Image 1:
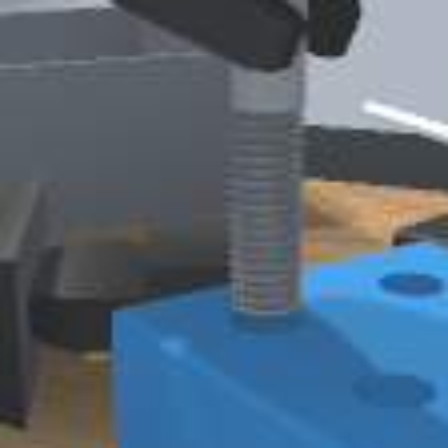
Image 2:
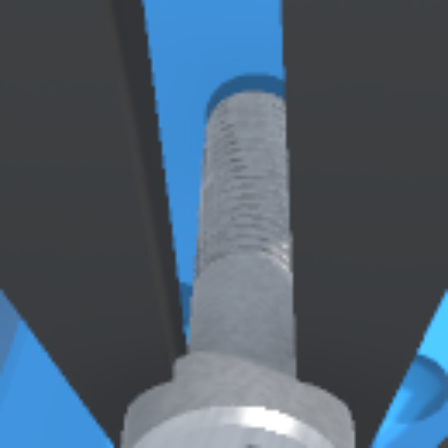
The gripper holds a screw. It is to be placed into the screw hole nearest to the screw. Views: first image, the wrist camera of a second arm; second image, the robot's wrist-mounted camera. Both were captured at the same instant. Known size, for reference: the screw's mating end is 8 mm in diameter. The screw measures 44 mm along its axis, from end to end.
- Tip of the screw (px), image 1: (265, 304)
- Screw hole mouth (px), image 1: (265, 320)
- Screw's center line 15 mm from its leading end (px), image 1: (267, 170)
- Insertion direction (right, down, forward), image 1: [-0.02, 0.95, 0.31]
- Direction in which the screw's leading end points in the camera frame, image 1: [-0.01, 0.95, 0.31]
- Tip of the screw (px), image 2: (255, 132)
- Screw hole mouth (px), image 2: (256, 118)
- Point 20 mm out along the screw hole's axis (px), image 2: (249, 267)
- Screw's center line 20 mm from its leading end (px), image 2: (247, 281)
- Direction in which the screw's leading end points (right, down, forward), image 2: [0.00, -0.68, 0.73]
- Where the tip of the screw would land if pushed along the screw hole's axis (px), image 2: (255, 118)
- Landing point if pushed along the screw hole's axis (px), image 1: (265, 320)

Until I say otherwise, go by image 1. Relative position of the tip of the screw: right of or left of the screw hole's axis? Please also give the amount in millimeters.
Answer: 0.0 mm

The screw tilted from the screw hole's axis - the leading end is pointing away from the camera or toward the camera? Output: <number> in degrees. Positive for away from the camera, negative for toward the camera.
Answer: 0
